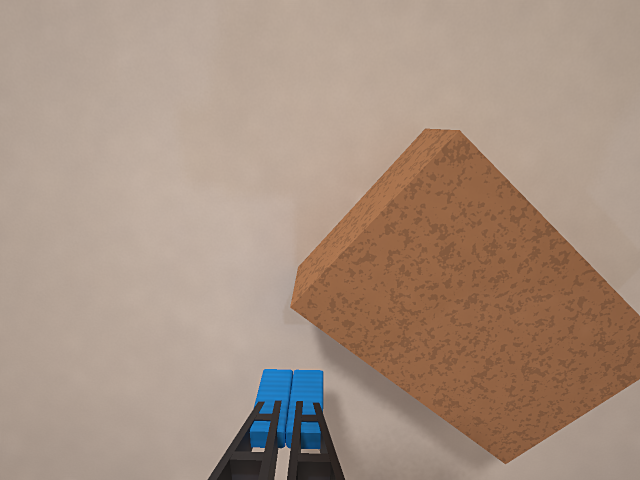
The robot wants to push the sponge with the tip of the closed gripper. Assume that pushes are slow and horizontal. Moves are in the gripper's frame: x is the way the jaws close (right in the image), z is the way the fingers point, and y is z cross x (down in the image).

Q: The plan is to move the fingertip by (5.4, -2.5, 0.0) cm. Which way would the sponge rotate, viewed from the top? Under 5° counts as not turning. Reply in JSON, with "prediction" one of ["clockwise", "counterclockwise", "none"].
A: {"prediction": "none"}

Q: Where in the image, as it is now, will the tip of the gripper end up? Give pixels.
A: (460, 320)

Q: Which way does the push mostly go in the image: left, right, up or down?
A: right

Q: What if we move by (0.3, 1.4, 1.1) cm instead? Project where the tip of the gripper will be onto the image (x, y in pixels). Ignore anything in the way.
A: (305, 383)

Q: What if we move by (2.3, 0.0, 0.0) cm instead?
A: (357, 378)
